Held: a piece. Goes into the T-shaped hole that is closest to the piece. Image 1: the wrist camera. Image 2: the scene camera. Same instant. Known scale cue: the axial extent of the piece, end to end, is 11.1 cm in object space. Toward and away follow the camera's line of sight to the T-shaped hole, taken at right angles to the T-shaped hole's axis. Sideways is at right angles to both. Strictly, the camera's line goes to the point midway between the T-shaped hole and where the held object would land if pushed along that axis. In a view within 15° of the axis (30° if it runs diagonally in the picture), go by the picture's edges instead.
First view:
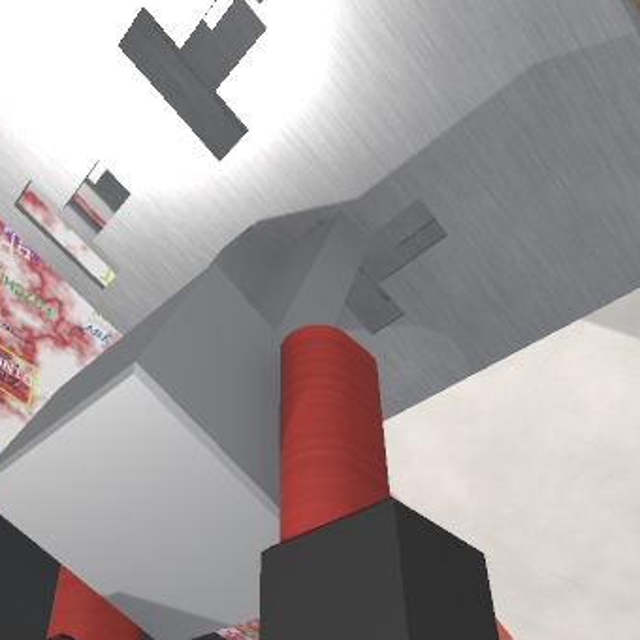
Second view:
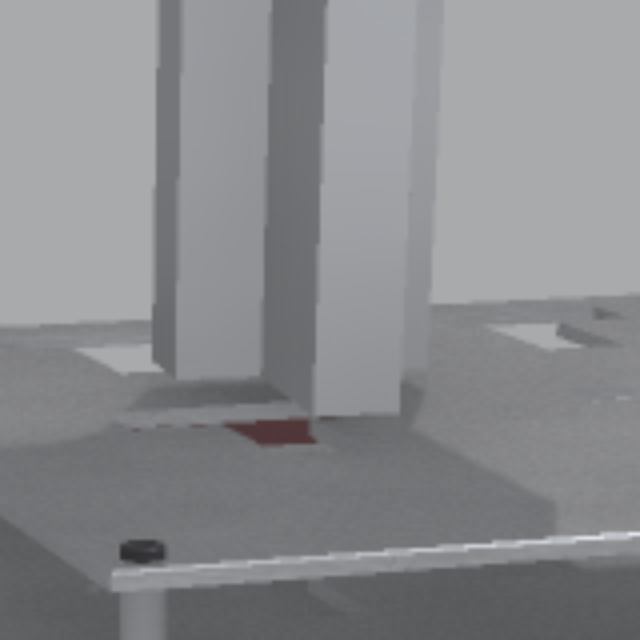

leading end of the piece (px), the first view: (306, 263)
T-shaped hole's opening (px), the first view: (380, 256)
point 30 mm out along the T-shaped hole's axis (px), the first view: (355, 310)
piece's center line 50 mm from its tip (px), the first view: (255, 353)
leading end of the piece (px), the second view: (315, 384)
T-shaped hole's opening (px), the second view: (279, 428)
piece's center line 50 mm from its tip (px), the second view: (327, 11)
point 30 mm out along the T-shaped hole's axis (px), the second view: (282, 198)
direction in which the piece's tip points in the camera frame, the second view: [-0.02, 0.93, 0.37]
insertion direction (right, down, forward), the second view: [0.00, 0.95, 0.31]
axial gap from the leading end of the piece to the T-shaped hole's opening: 2 mm
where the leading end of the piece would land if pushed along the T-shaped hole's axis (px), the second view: (315, 401)
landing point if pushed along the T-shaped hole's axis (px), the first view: (308, 260)
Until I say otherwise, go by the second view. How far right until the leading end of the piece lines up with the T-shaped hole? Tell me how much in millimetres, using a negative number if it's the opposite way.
-5
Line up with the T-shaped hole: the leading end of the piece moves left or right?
left
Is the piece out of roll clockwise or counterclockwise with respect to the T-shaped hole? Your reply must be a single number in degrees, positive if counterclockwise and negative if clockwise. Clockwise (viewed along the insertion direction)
-3
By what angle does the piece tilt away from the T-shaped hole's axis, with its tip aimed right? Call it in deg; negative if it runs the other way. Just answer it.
-1
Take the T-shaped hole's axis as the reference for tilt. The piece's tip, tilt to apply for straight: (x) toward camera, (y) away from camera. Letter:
x
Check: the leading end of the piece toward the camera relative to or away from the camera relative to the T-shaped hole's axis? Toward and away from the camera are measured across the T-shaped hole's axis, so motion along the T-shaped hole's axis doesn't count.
away
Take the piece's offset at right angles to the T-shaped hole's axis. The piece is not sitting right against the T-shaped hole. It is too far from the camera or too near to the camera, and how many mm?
Too far from the camera, by 21 mm.
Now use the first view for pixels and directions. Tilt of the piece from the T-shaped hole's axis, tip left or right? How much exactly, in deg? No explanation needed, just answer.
left, 1 degree
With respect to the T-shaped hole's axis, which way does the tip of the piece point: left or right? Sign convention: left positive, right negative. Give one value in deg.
1
